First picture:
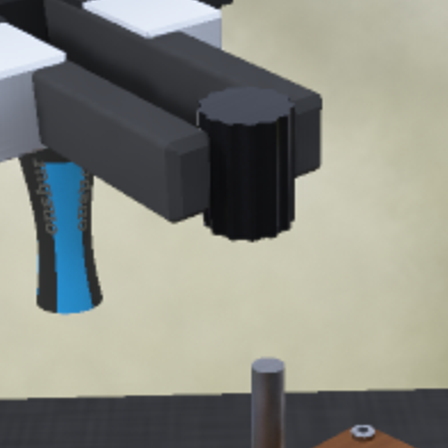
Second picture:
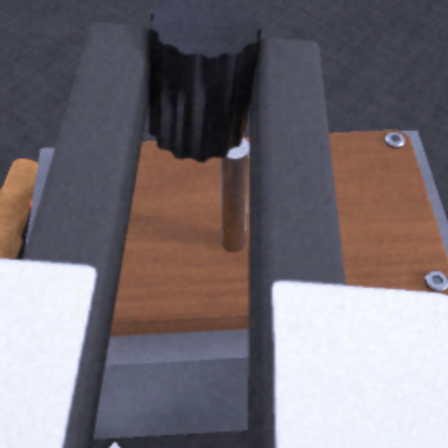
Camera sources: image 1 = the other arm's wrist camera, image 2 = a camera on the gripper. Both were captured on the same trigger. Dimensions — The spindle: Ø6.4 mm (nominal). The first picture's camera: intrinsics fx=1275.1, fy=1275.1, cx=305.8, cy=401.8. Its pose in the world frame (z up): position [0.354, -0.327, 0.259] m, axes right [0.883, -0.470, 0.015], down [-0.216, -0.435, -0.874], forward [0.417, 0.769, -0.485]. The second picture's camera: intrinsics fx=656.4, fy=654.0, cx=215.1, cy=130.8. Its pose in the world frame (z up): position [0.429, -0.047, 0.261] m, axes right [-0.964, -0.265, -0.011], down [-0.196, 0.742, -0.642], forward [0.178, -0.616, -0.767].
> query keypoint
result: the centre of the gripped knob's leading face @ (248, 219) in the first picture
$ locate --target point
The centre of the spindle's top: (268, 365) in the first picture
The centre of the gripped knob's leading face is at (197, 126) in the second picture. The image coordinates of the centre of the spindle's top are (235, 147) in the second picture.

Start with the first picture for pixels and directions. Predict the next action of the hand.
Swing the gripped knob's top 6.8° farther from the camera, pivoting on its bottom. Shift the gripped knob 3.6 mm right and 15.2 mm closer to the camera. Then guide it straight on.
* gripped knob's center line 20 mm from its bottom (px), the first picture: (246, 121)
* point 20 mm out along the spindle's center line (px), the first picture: (268, 267)
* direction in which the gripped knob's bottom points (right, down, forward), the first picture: [0.00, 0.81, 0.59]
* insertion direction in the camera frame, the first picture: [-0.01, 0.87, 0.49]
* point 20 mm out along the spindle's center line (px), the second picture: (236, 84)
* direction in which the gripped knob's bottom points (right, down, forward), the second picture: [-0.08, 0.70, 0.71]
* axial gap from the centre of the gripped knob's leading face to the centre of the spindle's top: 23.5 mm
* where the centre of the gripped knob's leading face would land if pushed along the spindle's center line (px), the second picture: (200, 199)
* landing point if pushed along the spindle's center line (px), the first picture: (249, 330)
